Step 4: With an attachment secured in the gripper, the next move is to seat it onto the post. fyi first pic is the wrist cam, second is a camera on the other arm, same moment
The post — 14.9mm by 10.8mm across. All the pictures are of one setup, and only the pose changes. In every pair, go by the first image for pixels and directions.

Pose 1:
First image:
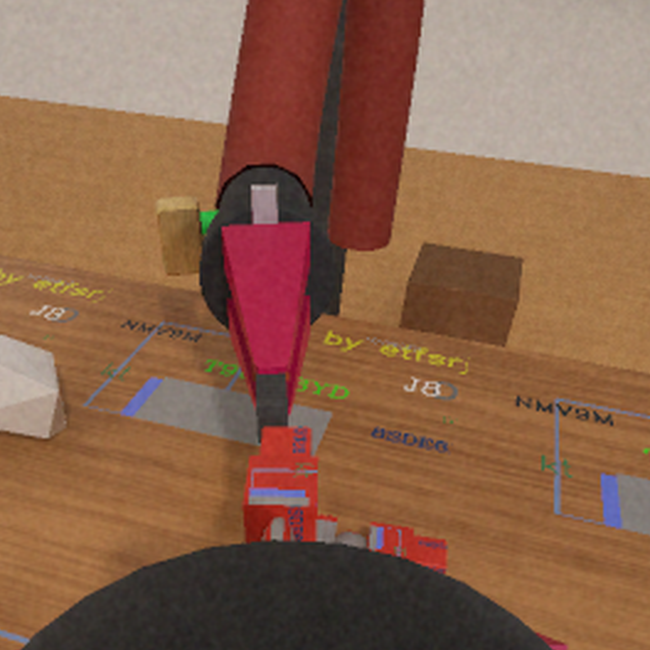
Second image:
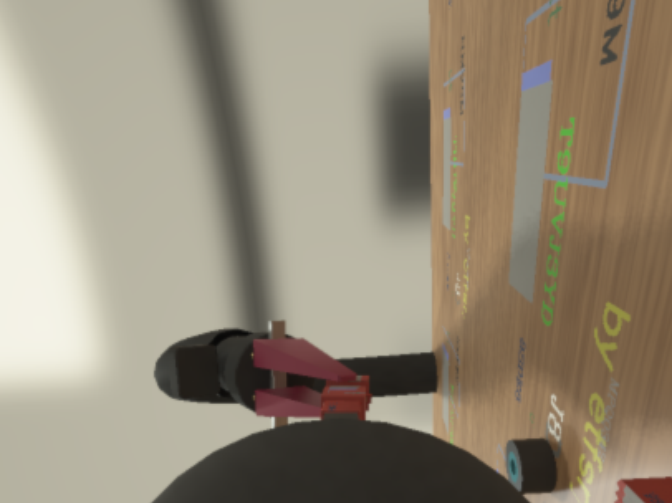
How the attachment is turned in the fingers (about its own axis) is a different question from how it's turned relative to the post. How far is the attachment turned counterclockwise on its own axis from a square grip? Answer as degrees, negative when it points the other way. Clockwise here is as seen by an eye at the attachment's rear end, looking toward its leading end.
0

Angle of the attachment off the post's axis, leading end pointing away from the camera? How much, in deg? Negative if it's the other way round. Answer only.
-4
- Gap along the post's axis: 16.5 mm

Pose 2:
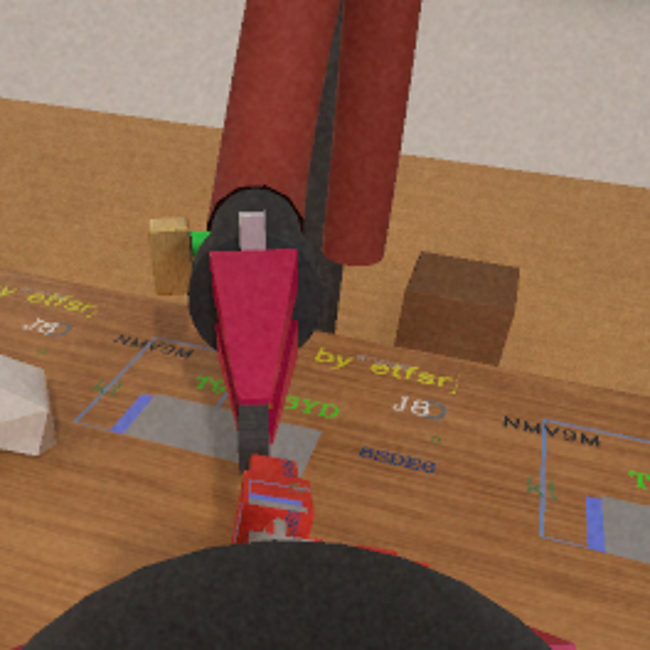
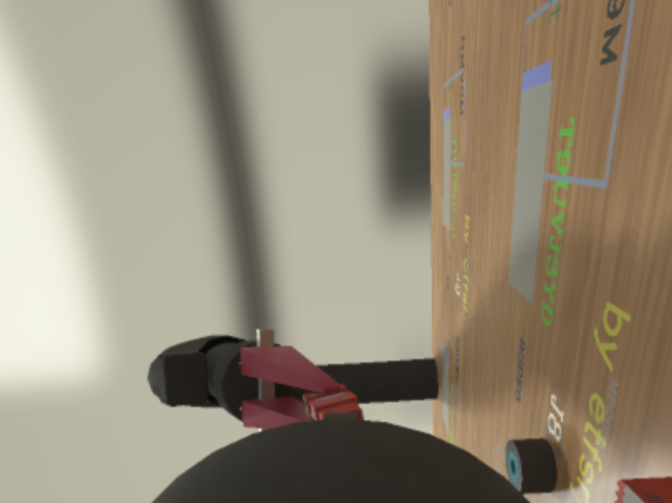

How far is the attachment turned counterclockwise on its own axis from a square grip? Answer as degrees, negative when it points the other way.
-13

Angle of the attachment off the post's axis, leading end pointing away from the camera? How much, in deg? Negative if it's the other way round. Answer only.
10
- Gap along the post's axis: 12.5 mm
